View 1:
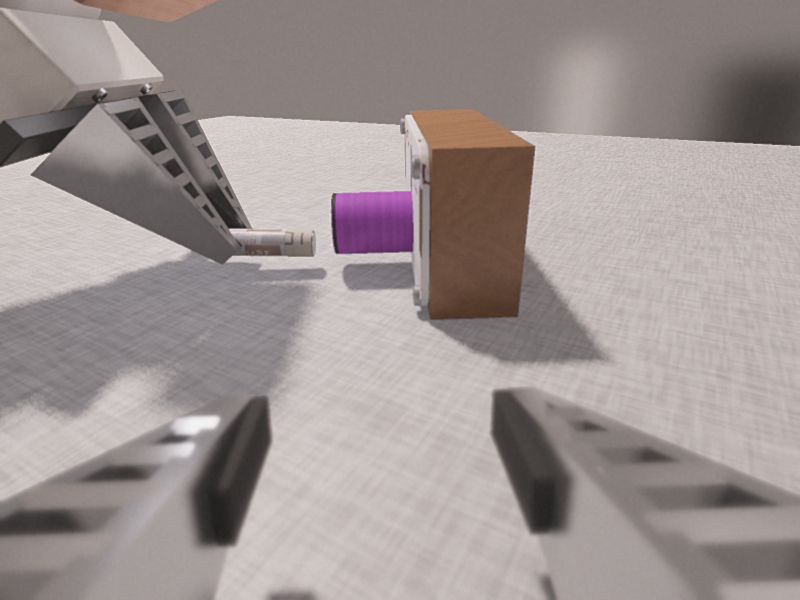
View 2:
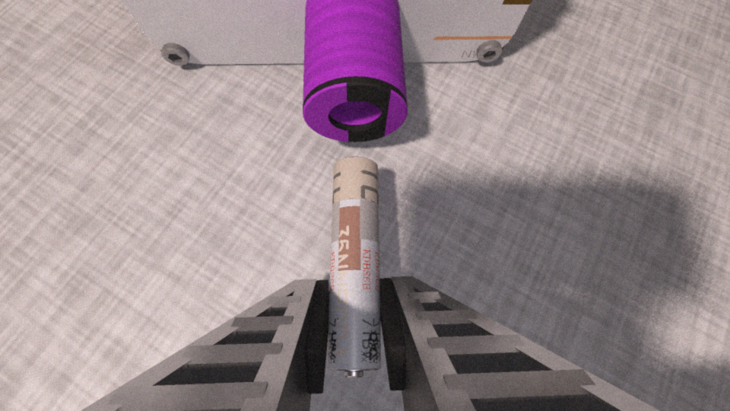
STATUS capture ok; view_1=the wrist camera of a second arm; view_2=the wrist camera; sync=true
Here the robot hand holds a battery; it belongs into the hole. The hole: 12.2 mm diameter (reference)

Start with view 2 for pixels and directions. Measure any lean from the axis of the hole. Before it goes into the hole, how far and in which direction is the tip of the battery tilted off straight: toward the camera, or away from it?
2° away from the camera
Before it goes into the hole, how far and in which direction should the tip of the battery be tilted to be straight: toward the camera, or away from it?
2° toward the camera
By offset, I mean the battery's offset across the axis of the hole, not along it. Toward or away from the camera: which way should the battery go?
Toward the camera
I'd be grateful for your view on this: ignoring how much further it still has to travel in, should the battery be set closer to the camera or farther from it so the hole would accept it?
closer
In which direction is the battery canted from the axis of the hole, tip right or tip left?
right
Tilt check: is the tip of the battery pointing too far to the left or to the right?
right
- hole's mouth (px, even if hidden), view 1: (334, 224)
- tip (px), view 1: (314, 243)
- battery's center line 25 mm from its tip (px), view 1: (250, 242)
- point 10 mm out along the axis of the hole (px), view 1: (308, 224)
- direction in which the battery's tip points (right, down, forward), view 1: [1.00, 0.01, 0.00]
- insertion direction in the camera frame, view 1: [1.00, -0.03, 0.02]
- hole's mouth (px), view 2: (355, 117)
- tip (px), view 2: (355, 166)
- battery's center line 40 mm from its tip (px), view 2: (354, 347)
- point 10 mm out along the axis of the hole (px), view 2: (356, 157)
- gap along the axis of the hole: 8 mm
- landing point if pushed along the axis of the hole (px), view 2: (355, 134)
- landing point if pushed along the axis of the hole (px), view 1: (335, 242)
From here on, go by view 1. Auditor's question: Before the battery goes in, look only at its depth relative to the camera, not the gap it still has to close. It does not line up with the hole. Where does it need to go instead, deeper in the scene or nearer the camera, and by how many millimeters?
Nearer the camera, 3 mm
